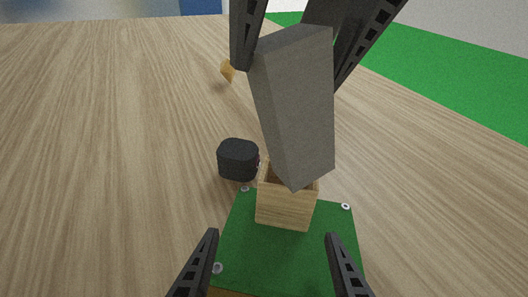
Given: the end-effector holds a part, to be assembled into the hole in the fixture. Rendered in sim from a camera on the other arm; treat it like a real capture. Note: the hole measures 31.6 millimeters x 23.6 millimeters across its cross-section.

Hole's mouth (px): (289, 172)
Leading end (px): (303, 170)
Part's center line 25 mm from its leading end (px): (298, 139)
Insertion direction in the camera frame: [-0.07, 0.83, 0.55]
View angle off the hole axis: 51.2°
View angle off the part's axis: 43.4°
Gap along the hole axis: 8.7 mm
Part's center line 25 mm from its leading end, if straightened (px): (310, 135)
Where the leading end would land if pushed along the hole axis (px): (300, 180)
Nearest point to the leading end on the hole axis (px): (291, 161)
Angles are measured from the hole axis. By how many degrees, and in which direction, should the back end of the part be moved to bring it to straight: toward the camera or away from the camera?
10.4°, away from the camera
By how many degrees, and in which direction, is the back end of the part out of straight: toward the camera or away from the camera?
10.4°, toward the camera
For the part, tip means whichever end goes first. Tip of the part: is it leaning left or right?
Right.
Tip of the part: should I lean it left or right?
Left.
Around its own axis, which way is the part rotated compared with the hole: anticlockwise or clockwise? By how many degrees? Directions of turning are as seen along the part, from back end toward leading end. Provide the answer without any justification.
37.9° anticlockwise
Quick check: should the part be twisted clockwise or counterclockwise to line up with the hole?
clockwise
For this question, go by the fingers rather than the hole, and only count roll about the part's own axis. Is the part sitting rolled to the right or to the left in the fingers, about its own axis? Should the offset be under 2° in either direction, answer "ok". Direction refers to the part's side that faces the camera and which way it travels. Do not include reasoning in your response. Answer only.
Right
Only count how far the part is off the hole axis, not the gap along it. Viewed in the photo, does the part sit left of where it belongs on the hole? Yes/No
No
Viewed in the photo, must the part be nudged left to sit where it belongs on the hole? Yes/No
Yes
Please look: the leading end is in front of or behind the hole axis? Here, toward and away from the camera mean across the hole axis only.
In front
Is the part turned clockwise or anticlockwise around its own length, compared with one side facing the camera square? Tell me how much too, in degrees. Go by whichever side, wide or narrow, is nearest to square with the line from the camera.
30.0° anticlockwise
